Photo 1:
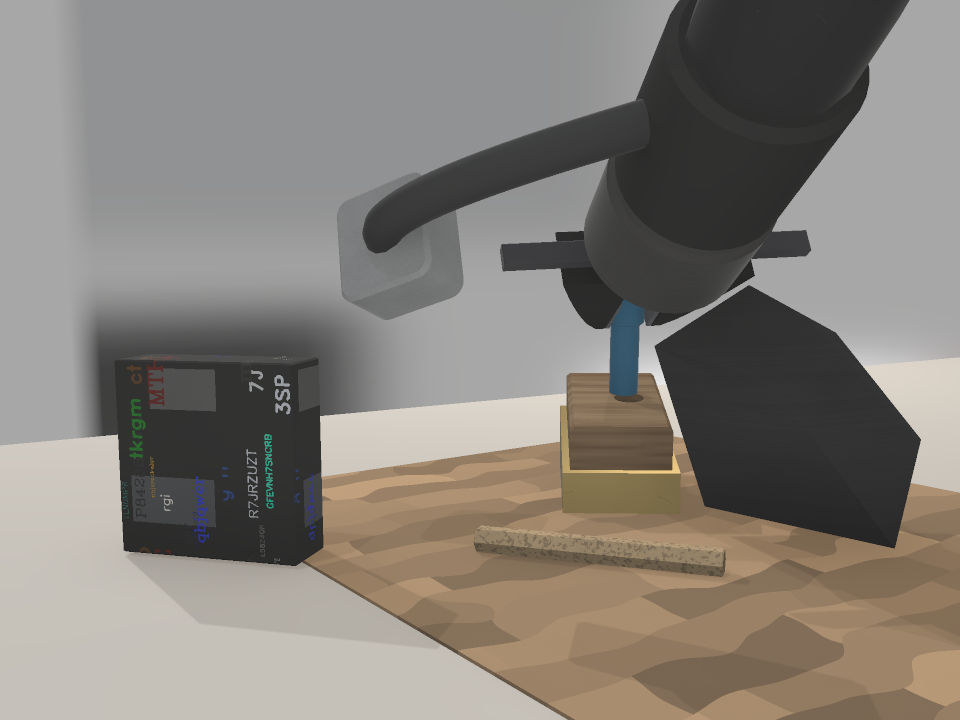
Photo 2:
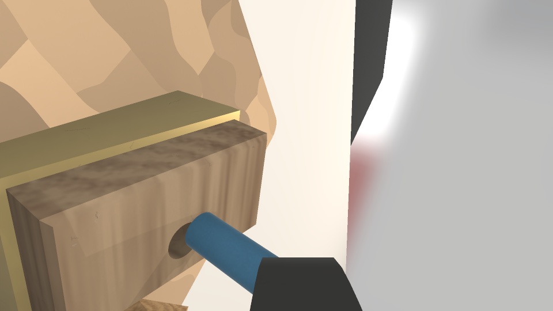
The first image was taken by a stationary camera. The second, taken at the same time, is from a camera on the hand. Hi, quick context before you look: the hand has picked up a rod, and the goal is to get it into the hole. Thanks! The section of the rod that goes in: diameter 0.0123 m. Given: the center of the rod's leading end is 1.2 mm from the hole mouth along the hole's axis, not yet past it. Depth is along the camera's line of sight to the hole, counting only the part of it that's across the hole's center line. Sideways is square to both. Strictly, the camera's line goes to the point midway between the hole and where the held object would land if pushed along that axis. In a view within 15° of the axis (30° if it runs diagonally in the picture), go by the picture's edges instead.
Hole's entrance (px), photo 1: (628, 397)
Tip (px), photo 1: (623, 391)
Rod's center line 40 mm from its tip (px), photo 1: (625, 301)
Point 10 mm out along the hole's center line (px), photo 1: (629, 375)
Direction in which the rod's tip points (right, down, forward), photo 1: [0.02, 0.95, 0.30]
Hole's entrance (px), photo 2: (184, 240)
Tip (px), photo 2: (200, 229)
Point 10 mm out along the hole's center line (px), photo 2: (207, 256)
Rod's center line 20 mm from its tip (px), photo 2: (247, 262)
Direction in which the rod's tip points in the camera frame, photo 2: [-0.78, -0.37, 0.51]
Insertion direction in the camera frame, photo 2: [-0.79, -0.36, 0.50]
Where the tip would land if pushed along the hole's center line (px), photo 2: (198, 228)
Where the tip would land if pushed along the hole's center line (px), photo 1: (623, 393)
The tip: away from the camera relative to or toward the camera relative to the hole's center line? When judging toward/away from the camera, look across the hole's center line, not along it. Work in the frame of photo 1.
Away
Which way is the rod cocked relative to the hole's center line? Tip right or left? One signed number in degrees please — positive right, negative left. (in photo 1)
0
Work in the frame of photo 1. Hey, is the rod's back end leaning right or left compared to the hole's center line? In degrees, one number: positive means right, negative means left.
0
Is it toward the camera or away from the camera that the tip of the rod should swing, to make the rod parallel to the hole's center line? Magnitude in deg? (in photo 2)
Toward, 1°
